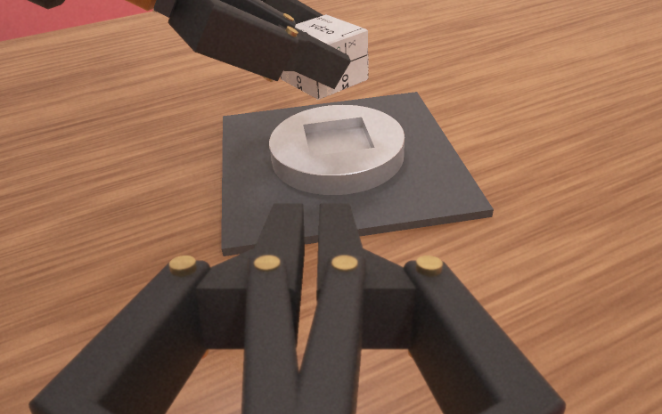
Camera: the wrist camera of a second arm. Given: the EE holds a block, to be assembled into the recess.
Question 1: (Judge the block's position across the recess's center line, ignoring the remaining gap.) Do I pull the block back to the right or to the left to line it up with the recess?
right
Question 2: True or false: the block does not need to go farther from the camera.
True
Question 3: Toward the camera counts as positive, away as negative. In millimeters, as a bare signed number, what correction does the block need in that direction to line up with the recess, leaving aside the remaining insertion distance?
5.3
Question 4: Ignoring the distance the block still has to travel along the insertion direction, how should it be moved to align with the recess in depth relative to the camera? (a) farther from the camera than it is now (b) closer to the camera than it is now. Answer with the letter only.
b
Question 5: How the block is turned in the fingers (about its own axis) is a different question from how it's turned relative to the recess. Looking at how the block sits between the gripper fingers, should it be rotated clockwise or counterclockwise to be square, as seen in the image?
Clockwise
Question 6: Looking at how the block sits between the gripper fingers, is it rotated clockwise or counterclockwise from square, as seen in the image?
Counterclockwise
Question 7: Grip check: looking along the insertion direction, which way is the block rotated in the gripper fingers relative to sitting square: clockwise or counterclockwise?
Counterclockwise
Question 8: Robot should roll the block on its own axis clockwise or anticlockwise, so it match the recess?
clockwise
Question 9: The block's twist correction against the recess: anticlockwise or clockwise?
The twist correction is clockwise.
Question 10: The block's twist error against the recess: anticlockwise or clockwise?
The twist error is anticlockwise.
